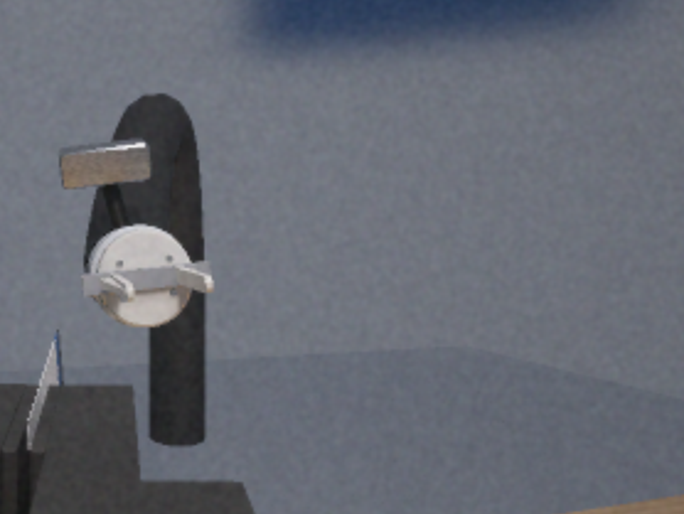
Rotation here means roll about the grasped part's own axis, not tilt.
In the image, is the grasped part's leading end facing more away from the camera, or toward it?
Away
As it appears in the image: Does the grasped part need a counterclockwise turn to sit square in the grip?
No
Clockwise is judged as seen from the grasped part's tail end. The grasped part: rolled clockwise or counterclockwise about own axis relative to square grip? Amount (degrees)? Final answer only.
Counterclockwise, 5°
